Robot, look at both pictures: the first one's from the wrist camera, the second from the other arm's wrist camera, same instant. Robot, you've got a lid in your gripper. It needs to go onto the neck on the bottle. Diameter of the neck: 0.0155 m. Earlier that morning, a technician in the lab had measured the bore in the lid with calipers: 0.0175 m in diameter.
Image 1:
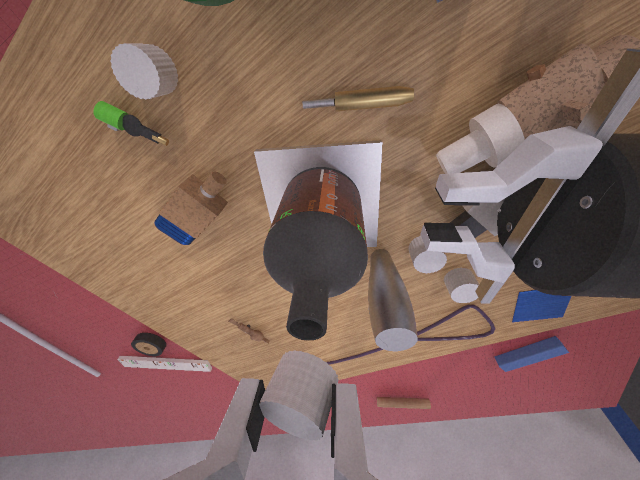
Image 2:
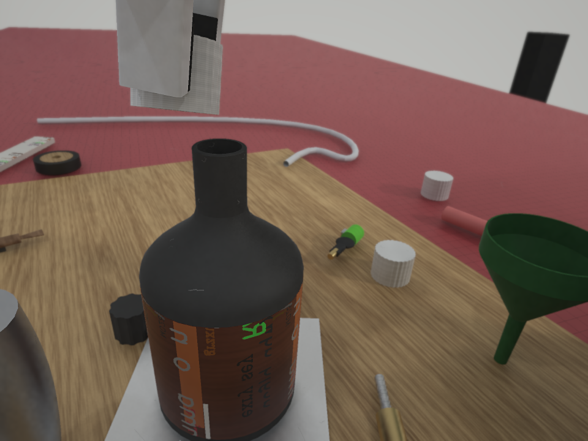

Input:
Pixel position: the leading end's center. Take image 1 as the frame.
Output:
(309, 370)
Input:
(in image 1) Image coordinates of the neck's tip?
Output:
(306, 329)
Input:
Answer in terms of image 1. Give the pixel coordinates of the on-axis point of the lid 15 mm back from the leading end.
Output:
(292, 412)
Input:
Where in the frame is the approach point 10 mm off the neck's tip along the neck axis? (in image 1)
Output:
(303, 354)
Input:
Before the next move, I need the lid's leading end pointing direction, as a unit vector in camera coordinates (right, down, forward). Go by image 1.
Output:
[0.33, -0.55, 0.77]
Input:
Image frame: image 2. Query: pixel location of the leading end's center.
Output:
(176, 110)
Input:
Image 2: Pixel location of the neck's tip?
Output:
(219, 146)
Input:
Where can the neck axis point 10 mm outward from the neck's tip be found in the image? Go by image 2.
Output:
(218, 110)
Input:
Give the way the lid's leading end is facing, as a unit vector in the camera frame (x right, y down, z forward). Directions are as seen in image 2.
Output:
[-0.10, 0.97, 0.23]
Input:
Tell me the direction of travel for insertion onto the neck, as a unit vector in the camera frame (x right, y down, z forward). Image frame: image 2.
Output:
[-0.05, 0.88, 0.48]
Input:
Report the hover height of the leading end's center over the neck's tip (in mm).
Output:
9.7 mm
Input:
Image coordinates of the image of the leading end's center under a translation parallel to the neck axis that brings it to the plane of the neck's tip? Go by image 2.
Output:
(179, 145)
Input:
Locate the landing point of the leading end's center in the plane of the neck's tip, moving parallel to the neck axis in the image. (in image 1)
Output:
(311, 345)
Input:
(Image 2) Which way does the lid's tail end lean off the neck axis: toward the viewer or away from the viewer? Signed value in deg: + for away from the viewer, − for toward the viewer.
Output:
14
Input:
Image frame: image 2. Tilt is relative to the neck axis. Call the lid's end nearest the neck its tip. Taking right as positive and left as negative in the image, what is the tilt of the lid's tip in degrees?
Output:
-6°
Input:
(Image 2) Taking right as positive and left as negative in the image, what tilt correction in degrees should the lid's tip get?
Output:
6°
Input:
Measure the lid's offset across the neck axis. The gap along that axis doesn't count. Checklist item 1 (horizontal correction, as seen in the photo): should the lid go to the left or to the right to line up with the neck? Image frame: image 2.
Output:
Right
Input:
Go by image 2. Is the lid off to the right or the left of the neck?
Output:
It's off to the left.
